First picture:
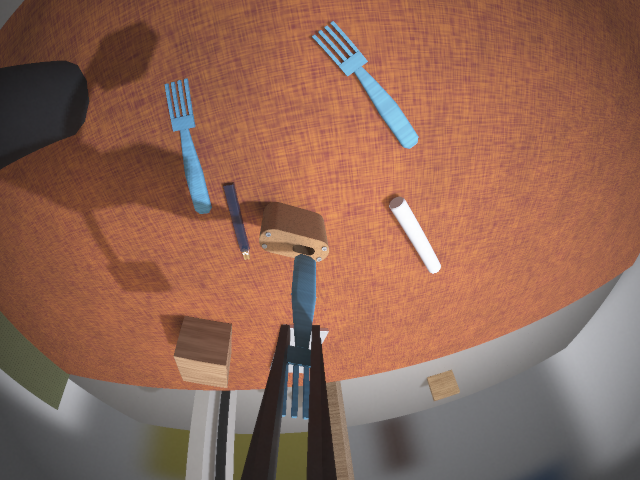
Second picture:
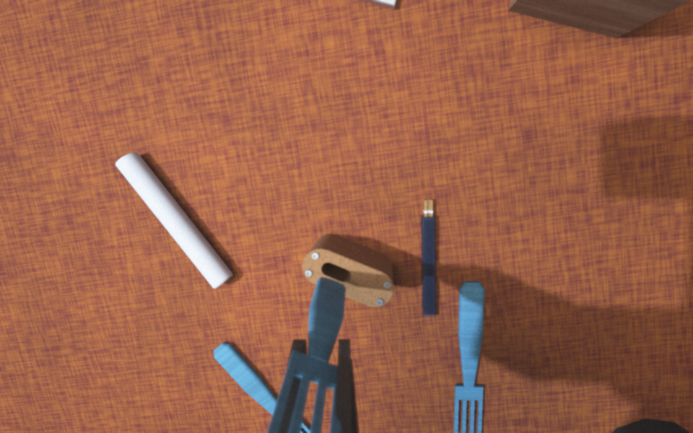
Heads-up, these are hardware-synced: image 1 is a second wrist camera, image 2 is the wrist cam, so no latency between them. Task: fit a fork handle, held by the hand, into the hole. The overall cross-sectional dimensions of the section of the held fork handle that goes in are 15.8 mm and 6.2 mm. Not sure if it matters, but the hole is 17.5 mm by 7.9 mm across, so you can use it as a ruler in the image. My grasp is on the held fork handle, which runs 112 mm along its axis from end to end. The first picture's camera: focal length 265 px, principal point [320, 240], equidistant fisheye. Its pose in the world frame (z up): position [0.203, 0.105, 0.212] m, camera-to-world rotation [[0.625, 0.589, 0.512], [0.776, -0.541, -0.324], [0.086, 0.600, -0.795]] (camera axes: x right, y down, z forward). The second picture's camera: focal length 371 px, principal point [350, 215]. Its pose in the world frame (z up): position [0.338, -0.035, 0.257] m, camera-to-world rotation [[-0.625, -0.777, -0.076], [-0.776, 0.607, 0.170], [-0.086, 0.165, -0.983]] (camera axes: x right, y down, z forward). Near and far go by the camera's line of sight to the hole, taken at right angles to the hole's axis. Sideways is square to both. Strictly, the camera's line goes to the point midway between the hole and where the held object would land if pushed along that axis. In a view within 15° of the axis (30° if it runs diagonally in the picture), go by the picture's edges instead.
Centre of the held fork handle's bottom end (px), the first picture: [305, 257]
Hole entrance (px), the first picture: [303, 250]
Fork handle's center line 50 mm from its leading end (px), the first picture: [303, 312]
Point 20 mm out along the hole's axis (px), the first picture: [304, 268]
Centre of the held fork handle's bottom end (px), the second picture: [331, 283]
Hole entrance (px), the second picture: [336, 272]
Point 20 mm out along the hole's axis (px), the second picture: [331, 284]
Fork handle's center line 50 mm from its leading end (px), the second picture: [323, 327]
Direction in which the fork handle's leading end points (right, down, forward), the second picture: [0.01, -0.18, 0.98]
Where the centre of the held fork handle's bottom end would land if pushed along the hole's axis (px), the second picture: [334, 276]
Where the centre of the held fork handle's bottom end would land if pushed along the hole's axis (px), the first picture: [304, 247]

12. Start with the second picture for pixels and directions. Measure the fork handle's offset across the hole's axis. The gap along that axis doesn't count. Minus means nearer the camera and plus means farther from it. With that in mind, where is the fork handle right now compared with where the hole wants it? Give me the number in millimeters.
+2.6 mm

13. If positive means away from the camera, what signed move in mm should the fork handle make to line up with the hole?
-2.6 mm

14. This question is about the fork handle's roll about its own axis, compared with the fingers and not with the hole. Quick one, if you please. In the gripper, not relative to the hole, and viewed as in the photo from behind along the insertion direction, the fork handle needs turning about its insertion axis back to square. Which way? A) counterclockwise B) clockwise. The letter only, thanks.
A

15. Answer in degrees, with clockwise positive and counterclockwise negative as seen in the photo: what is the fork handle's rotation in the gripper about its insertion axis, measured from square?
+22°

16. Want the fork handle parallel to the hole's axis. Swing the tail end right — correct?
No

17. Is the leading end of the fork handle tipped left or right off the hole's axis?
Left

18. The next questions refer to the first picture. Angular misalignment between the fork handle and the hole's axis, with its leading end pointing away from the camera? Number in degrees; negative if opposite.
1

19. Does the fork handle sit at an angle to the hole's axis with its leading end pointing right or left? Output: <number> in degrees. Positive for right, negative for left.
4

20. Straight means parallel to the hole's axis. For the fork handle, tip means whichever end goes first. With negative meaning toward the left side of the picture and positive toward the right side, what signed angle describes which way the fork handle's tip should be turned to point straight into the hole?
-4°
